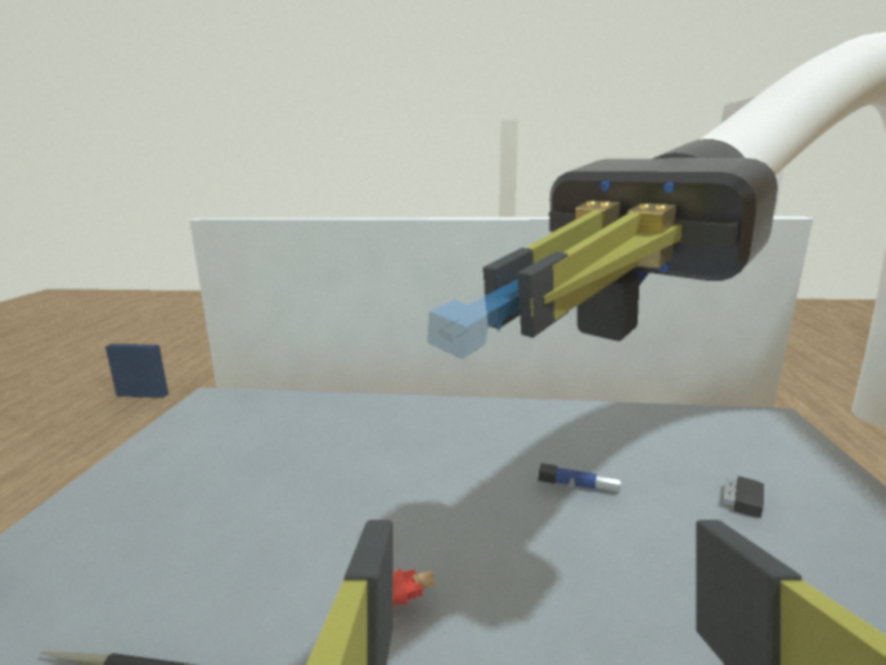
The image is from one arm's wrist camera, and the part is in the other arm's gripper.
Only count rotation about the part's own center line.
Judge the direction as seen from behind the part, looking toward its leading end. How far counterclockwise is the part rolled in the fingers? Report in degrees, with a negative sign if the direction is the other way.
9.9
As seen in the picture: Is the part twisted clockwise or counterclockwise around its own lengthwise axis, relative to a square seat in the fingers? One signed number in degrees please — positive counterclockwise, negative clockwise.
-9.9
